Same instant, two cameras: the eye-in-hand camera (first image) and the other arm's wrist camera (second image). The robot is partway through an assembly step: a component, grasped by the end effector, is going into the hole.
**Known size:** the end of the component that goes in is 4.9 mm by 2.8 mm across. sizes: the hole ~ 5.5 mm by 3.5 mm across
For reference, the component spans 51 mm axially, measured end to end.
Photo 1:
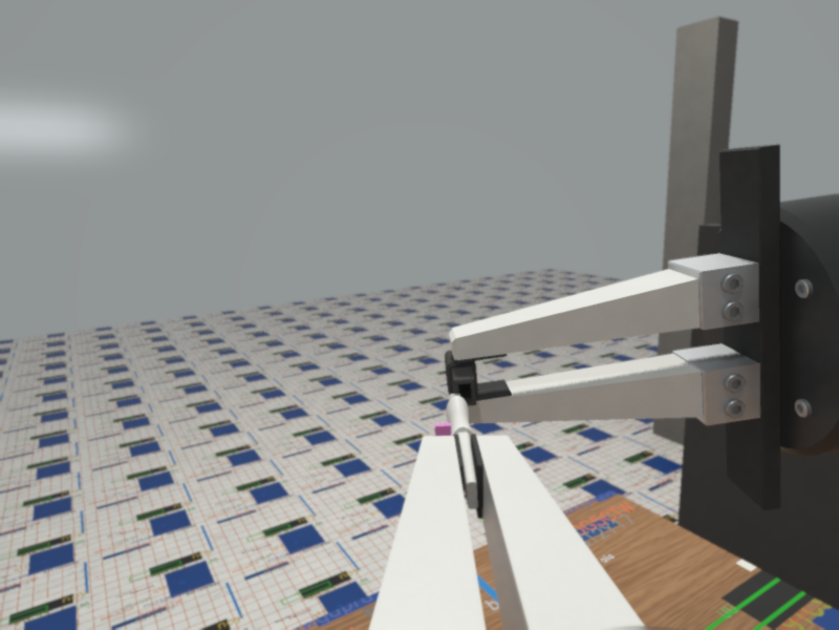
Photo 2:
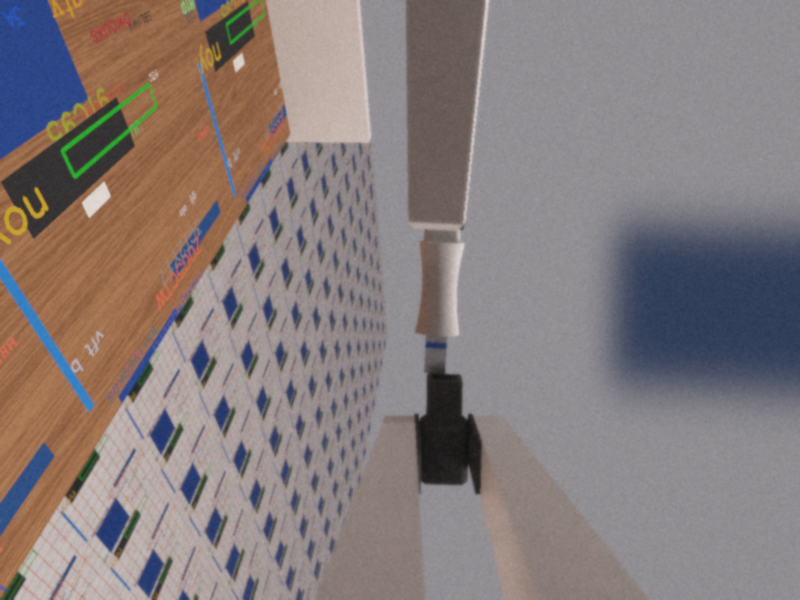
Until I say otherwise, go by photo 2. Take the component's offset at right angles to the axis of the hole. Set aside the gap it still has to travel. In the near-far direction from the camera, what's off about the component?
It's too far from the camera.

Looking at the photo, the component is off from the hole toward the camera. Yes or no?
No

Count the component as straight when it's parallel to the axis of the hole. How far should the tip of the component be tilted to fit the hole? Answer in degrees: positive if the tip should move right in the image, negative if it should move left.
+2°

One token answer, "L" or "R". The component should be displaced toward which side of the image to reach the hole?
R
